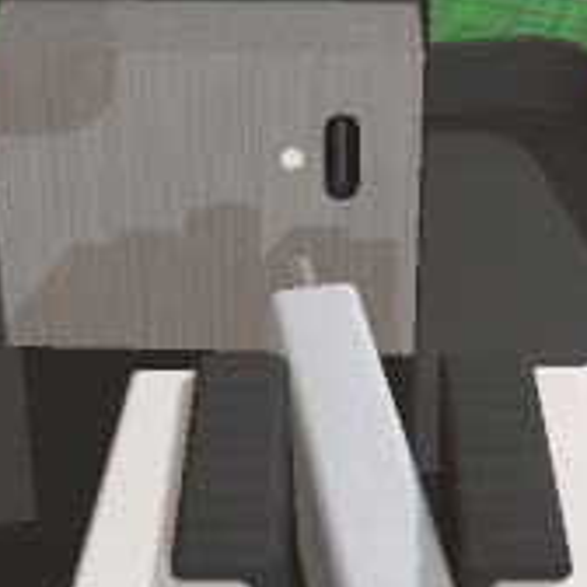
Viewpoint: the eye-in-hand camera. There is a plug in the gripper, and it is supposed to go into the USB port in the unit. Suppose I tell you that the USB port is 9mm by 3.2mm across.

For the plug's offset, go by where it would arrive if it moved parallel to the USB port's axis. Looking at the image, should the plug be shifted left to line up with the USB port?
No
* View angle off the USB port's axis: 32°
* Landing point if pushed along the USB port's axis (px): (303, 128)
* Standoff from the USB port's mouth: 24.7 mm
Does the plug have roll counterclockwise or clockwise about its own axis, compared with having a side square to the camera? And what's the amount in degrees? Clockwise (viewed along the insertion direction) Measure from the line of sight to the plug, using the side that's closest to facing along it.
Clockwise, 10°
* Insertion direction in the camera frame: [0.06, -0.40, 0.92]
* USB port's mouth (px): (341, 157)
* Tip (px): (297, 301)
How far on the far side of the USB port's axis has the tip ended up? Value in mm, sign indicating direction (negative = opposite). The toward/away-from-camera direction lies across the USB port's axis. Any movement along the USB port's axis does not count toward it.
-2.9
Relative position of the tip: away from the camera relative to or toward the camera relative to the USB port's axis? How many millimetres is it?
Toward, 2.9 mm
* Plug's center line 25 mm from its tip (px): (366, 555)
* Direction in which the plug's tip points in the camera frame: [-0.13, -0.38, 0.92]
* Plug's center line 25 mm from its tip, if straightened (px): (288, 562)
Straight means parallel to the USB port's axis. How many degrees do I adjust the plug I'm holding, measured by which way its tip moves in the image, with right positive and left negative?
10°
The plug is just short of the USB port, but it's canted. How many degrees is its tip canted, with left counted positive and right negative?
+10°
